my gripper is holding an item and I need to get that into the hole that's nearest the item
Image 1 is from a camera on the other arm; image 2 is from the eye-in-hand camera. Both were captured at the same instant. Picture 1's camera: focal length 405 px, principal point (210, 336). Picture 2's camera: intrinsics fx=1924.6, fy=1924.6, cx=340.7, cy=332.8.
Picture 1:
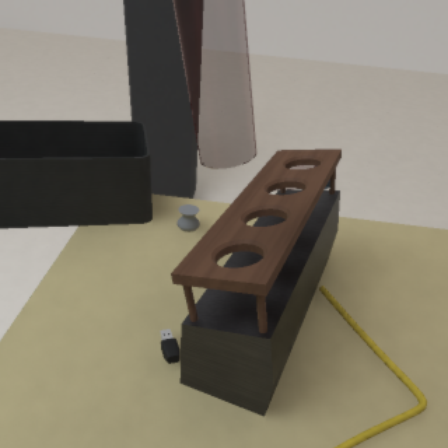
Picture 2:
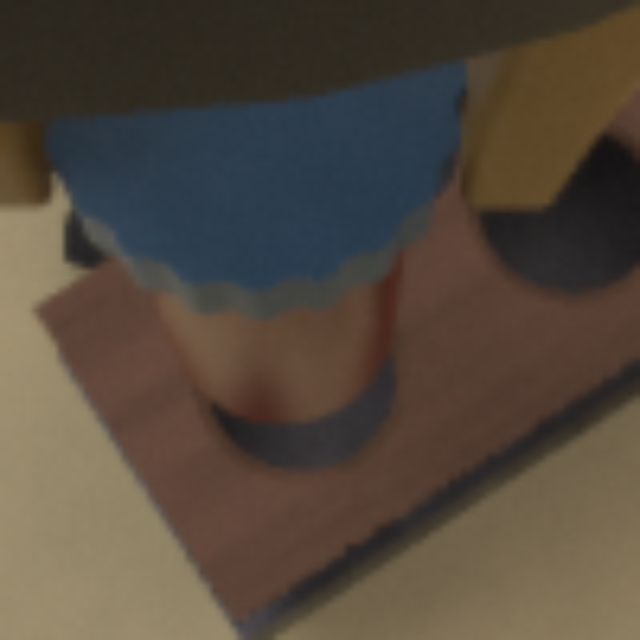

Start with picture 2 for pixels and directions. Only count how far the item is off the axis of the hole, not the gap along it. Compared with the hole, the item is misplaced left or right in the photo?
Left

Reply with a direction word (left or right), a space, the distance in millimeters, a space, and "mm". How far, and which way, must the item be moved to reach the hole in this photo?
right 2 mm

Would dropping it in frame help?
No
